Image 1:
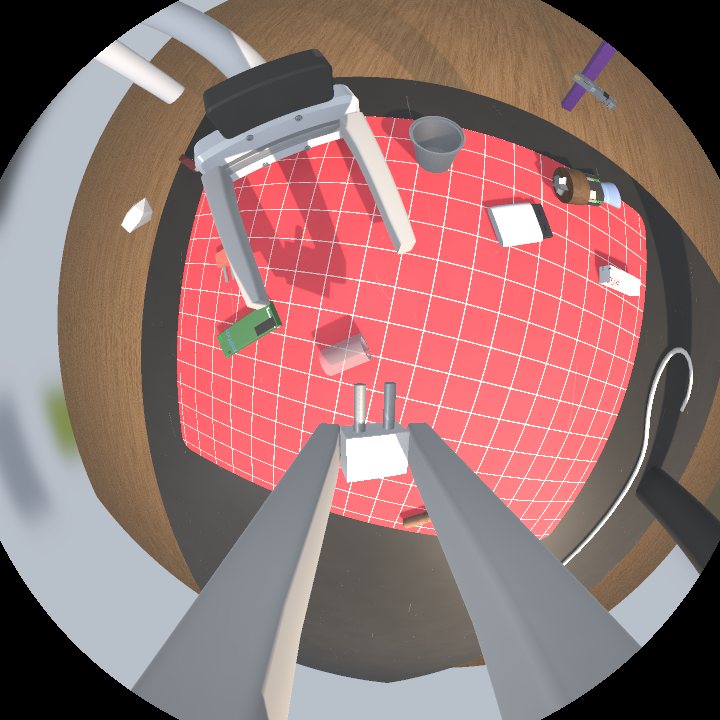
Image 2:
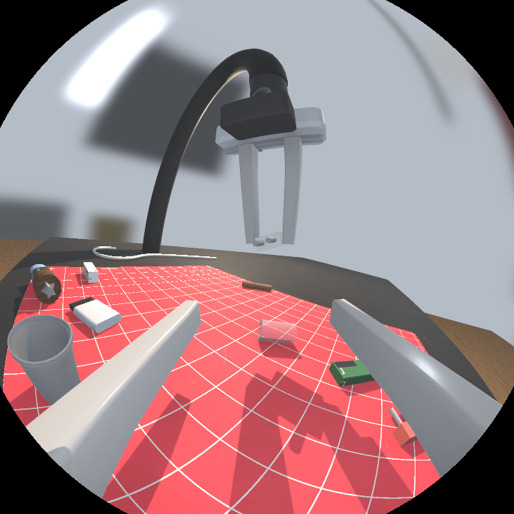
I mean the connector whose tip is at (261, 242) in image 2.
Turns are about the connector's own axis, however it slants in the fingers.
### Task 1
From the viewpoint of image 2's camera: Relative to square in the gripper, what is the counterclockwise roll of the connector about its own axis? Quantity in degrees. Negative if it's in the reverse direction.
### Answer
+15.0
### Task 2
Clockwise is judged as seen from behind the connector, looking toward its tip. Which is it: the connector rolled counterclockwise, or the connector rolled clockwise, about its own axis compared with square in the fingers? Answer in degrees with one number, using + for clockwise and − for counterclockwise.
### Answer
+15.0
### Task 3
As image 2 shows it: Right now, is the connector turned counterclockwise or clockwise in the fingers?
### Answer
counterclockwise
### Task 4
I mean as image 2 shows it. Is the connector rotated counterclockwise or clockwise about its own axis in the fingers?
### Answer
counterclockwise
